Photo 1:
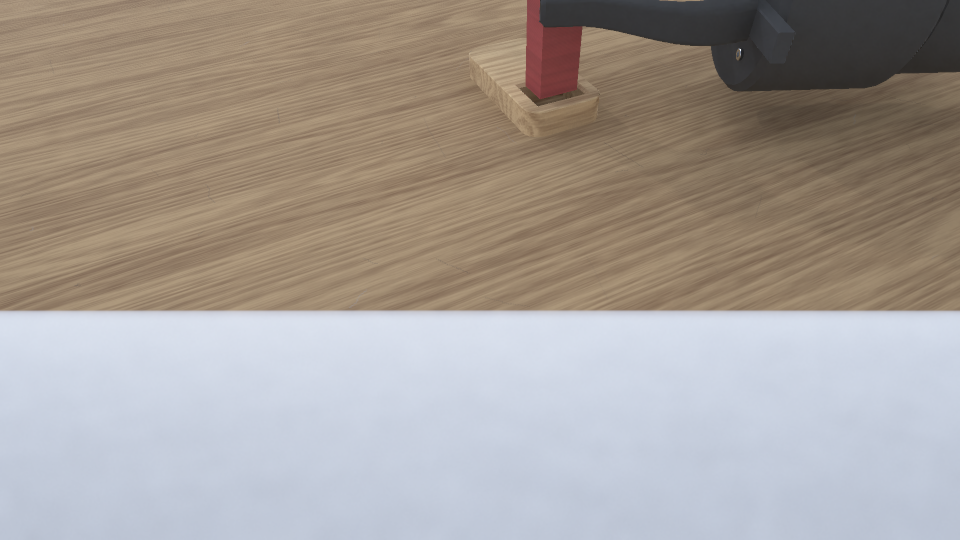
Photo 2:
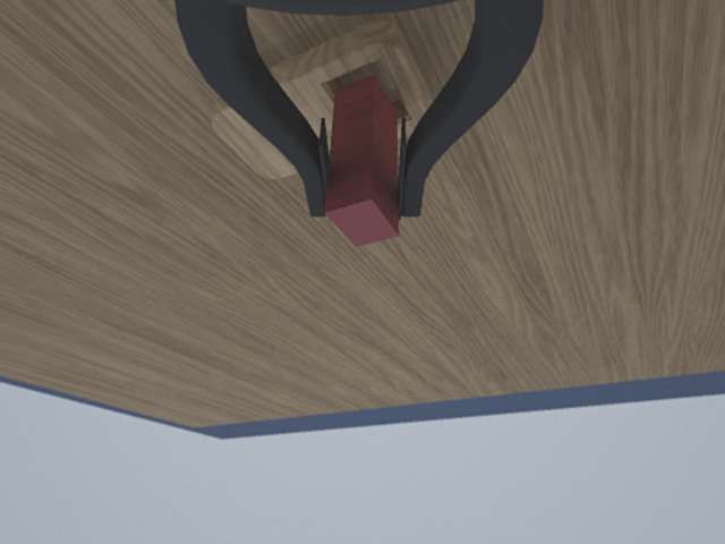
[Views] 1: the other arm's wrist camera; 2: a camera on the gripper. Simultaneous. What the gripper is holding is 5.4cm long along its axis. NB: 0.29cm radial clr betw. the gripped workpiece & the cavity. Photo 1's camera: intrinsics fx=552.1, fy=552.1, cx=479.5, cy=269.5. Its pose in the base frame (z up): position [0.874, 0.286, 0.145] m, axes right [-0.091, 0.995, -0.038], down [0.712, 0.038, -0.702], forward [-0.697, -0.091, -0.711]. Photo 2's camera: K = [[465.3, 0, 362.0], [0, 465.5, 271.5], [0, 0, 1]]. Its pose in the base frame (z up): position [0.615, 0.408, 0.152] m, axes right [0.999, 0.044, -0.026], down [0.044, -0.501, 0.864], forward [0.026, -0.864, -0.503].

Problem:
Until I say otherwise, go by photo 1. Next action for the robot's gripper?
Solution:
It's lined up and straight, so slide it straight in.

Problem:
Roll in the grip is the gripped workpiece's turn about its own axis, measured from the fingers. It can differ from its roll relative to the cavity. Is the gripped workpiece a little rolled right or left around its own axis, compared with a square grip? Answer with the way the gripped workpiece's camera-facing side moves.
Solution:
right
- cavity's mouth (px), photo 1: (552, 88)
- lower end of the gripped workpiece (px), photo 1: (550, 87)
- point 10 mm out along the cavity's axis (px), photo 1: (553, 69)
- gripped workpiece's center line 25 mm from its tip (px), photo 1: (553, 36)
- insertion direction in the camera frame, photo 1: [0.04, 0.70, 0.71]
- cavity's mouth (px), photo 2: (368, 101)
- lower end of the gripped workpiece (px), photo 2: (367, 103)
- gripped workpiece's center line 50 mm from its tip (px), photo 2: (363, 213)
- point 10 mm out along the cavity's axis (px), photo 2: (368, 120)
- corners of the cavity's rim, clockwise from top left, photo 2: (325, 84), (380, 61), (409, 117), (358, 135)
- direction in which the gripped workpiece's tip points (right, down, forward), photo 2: [0.03, -0.86, 0.50]
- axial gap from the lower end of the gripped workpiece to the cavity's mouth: 0.2 mm
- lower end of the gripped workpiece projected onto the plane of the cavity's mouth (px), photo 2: (367, 102)
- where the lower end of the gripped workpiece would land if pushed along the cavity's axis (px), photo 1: (550, 88)

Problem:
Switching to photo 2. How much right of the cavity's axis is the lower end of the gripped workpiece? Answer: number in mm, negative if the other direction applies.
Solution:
-0.6
